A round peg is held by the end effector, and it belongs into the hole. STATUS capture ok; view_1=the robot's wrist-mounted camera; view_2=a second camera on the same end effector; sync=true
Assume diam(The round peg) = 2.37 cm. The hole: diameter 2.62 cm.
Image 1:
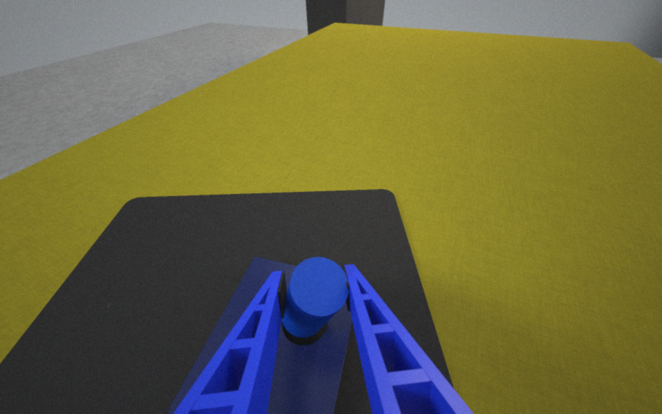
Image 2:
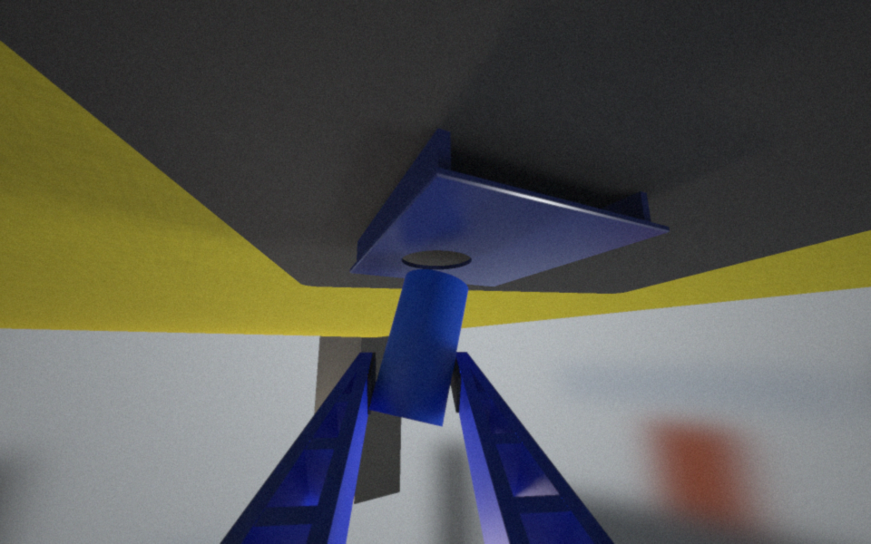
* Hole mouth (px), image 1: (305, 320)
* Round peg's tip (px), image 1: (303, 313)
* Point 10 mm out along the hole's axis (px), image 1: (303, 313)
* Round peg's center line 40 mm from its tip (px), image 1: (317, 289)
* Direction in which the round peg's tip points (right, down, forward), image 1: [-0.23, 0.57, 0.79]
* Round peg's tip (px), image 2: (436, 284)
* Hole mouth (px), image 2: (436, 261)
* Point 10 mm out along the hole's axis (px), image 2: (436, 287)
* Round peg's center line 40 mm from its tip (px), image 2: (410, 396)
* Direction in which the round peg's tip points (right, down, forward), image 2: [0.21, -0.90, 0.39]
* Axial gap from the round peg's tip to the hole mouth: 8.7 mm
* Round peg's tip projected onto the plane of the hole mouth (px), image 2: (436, 261)
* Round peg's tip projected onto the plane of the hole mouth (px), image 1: (305, 319)

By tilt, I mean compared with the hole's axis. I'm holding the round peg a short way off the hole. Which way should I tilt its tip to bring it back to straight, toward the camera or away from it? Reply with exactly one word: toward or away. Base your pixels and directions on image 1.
toward

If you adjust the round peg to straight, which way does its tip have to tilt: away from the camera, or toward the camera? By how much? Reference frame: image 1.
Toward the camera, 12 degrees

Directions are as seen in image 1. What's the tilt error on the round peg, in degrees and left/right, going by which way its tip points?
11° left

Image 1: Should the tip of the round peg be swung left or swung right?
It should be swung right.

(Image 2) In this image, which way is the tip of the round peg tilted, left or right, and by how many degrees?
Right, 12 degrees

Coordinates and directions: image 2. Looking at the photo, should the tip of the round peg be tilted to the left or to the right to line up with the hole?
To the left.
